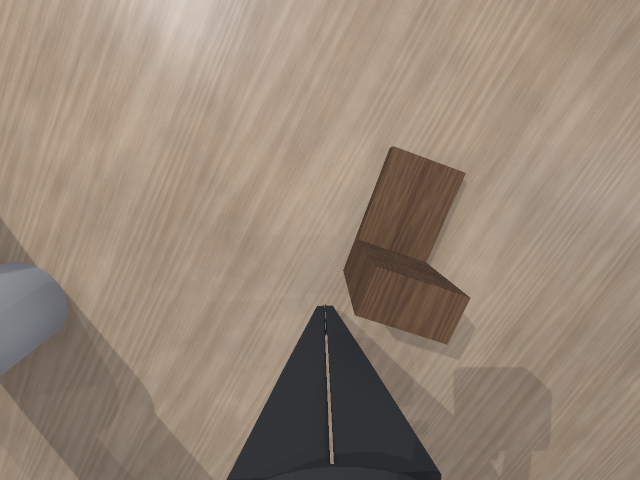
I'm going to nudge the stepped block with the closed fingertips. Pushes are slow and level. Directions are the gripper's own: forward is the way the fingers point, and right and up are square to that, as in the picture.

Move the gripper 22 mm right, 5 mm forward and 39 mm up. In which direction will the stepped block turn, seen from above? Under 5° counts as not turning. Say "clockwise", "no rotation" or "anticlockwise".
clockwise
